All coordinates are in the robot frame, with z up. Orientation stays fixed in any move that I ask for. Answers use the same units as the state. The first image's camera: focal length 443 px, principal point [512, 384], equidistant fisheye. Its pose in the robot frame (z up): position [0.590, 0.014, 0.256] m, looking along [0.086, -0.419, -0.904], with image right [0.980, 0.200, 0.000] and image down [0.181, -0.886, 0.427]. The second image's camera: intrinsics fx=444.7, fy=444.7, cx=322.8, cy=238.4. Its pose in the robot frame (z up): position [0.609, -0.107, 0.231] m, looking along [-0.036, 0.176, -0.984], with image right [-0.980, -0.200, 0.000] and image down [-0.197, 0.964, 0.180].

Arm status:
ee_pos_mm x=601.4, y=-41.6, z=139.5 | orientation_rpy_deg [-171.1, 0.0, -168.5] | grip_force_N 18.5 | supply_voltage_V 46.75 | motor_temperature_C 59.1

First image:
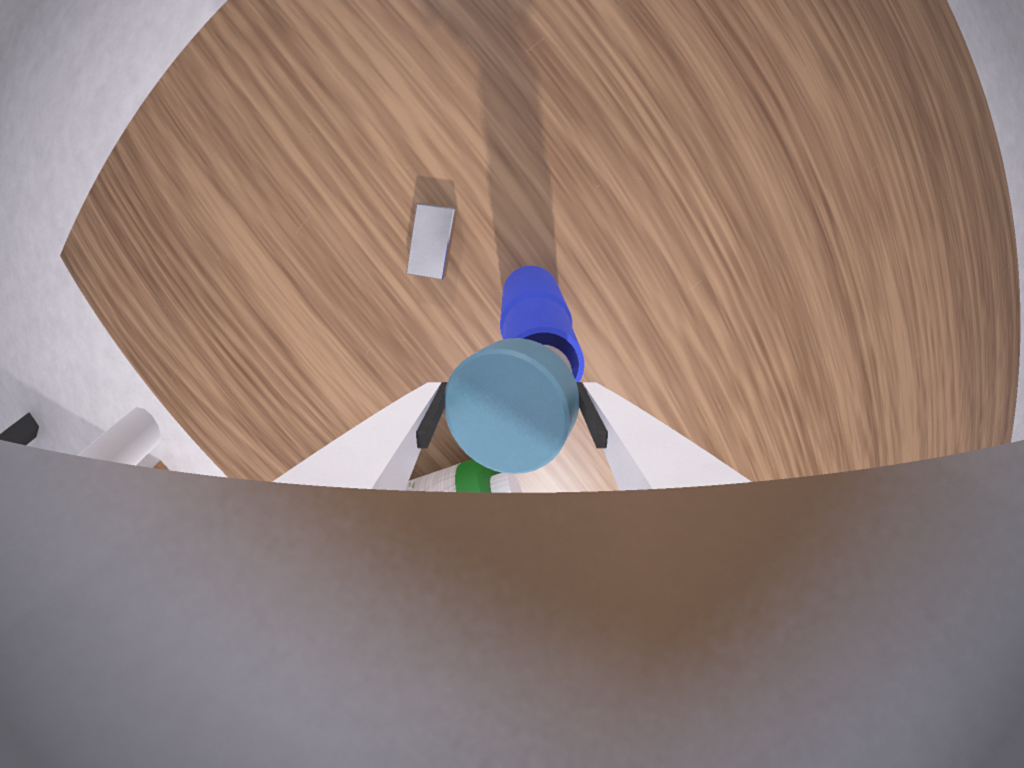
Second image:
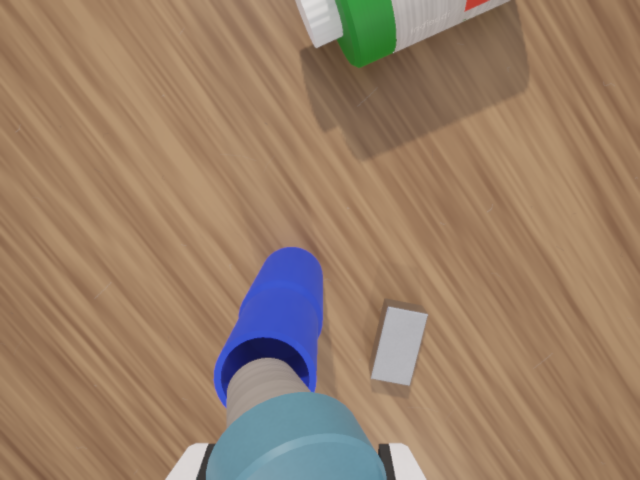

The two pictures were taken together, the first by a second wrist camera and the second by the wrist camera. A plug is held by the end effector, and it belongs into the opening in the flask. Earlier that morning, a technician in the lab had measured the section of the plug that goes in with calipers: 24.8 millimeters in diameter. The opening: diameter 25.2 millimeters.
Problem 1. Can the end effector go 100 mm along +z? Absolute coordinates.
x=601.4, y=-41.6, z=239.5
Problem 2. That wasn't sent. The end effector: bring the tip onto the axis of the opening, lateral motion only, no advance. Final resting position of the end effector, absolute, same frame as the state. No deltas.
x=601.4, y=-41.8, z=139.5
